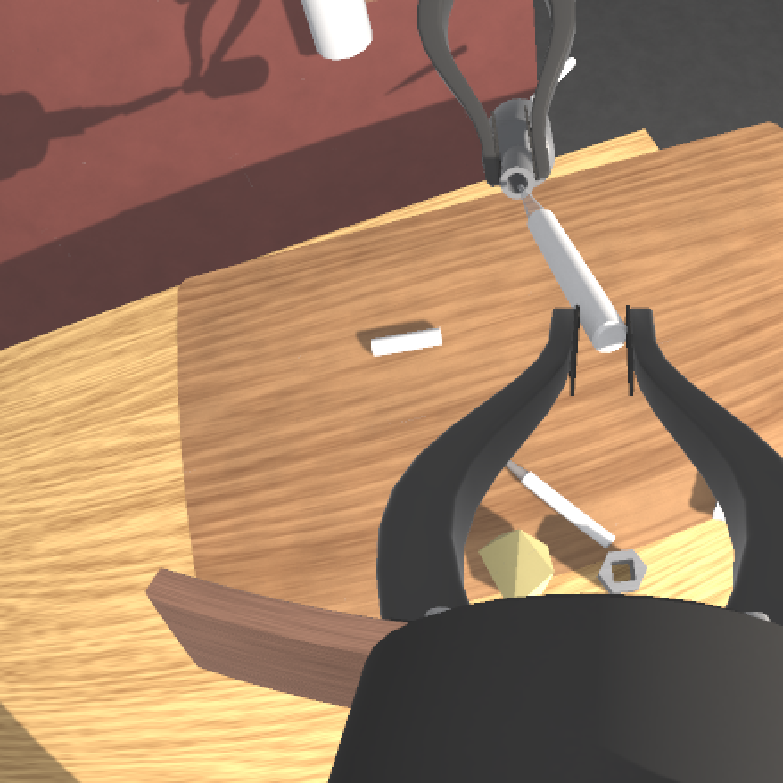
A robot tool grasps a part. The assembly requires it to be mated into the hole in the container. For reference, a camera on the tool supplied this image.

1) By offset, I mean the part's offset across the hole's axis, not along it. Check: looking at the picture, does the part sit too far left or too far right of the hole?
Too far right
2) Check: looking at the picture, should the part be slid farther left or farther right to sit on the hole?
Farther left
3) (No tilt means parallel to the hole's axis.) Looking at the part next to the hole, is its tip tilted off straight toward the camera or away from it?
Its tip is tilted off toward the camera.
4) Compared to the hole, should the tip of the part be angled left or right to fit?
Right.
